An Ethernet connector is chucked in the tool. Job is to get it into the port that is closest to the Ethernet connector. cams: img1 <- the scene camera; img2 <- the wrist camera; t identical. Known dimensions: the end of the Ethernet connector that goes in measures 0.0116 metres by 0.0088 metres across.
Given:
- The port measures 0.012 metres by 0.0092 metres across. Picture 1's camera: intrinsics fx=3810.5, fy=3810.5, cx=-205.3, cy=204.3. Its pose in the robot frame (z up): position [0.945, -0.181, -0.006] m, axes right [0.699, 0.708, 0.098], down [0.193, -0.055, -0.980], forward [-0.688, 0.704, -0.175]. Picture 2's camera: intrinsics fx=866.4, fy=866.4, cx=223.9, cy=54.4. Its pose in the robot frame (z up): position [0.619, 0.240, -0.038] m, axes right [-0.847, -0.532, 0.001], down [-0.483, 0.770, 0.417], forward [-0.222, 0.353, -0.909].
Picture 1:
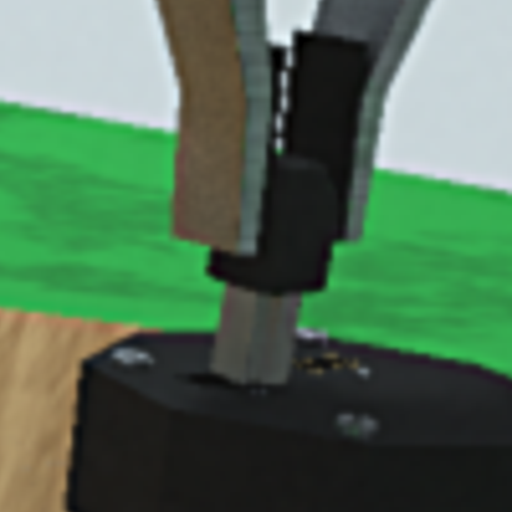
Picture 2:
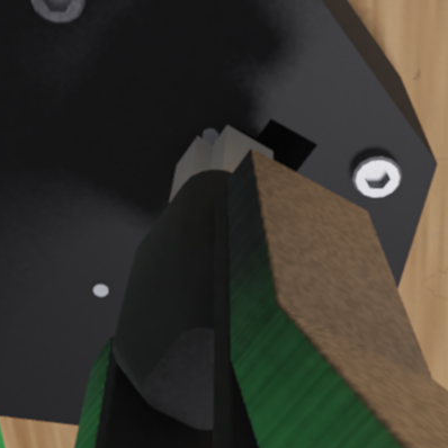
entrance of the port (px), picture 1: (214, 378)
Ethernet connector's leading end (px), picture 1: (248, 375)
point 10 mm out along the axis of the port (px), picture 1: (221, 317)
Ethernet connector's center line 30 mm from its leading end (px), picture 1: (281, 190)
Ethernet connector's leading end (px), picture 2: (225, 171)
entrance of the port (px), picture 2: (267, 166)
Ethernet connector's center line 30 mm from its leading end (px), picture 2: (208, 342)
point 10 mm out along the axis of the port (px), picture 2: (271, 213)
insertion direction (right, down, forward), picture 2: [0.00, -0.42, 0.91]
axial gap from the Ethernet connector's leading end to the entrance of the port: 1.4 mm
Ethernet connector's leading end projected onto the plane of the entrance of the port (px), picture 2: (225, 165)
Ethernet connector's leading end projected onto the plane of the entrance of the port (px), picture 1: (247, 384)
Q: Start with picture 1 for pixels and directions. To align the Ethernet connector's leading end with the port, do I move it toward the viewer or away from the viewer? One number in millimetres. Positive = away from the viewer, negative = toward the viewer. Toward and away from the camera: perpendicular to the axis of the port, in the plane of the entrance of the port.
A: 0.7
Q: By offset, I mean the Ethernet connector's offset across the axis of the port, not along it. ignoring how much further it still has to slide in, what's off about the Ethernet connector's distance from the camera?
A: it's too close
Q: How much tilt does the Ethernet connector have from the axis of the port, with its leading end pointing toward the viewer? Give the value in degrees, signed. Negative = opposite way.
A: -1
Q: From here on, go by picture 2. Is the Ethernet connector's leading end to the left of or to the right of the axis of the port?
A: left
